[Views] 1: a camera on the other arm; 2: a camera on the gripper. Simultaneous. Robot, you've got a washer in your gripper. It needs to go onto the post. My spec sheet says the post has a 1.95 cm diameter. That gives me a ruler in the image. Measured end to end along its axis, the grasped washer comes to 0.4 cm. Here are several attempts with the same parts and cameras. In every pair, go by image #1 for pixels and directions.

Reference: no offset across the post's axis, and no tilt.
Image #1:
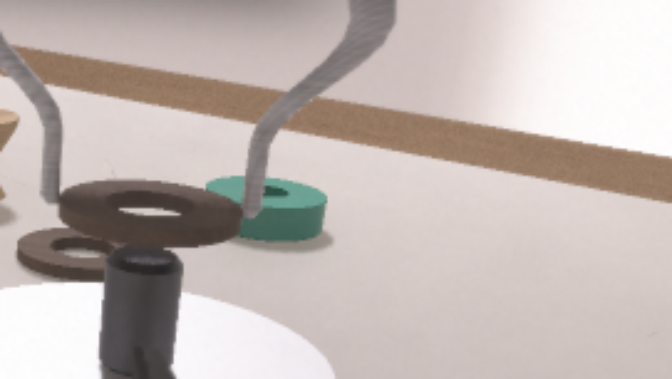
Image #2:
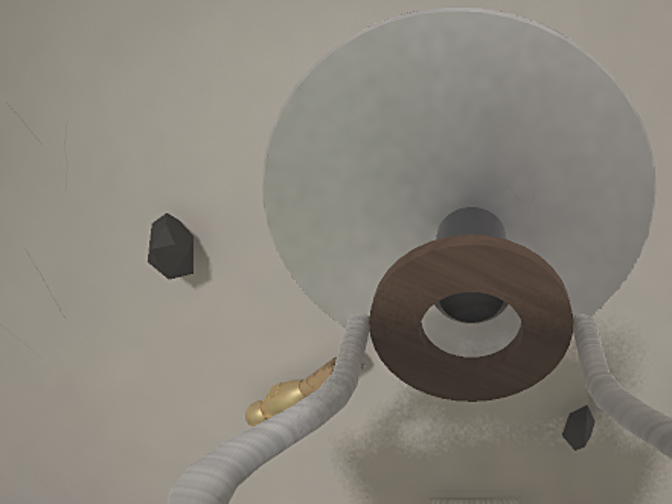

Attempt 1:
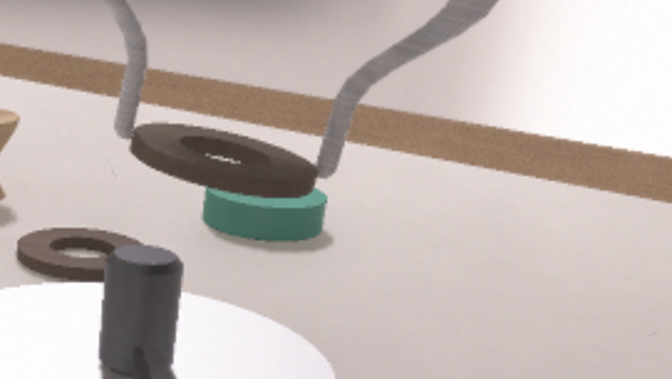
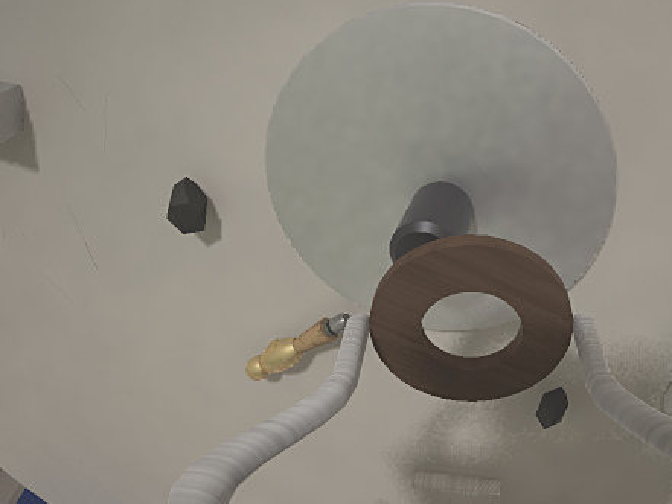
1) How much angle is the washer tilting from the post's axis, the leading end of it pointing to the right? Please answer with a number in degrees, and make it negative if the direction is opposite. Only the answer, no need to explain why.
-7
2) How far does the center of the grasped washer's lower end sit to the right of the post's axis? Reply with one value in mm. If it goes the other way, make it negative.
16
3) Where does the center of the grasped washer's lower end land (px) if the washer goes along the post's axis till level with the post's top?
x=209, y=260
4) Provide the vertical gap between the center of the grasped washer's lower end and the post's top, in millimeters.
23 mm

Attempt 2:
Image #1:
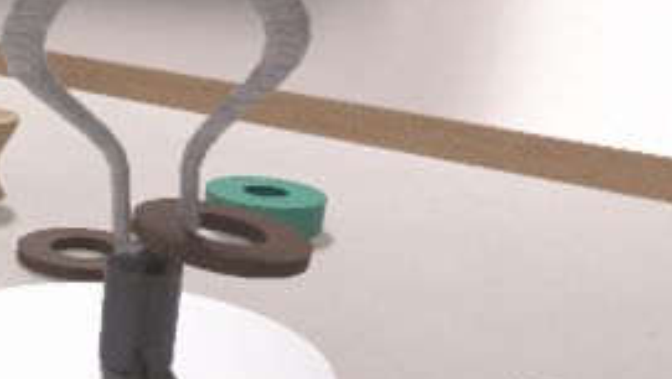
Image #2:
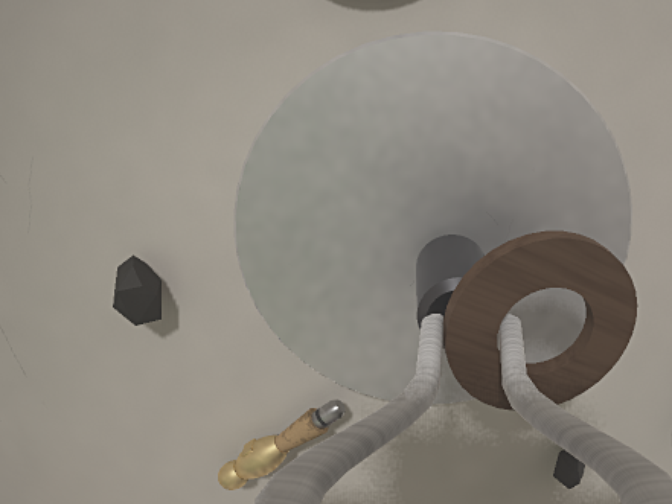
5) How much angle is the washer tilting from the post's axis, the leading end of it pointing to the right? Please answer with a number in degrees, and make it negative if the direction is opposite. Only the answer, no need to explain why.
-6
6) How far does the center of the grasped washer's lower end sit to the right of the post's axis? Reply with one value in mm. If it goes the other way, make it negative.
18
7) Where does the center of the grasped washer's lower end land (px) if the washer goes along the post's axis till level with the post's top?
x=217, y=259
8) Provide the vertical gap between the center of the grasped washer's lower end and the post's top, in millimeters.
4 mm
